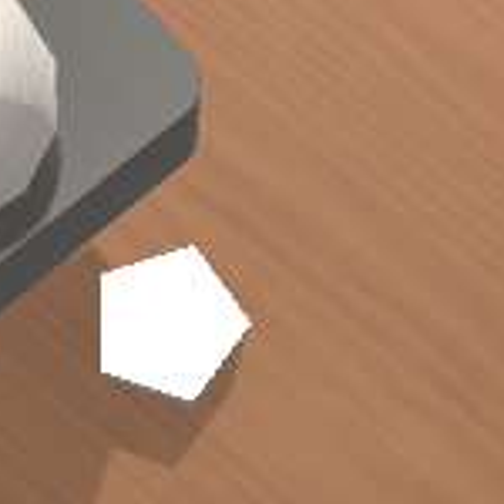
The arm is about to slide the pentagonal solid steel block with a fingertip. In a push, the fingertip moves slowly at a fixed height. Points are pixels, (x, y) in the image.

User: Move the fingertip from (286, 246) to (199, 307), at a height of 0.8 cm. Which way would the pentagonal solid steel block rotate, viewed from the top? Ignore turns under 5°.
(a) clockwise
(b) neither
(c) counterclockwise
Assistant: b
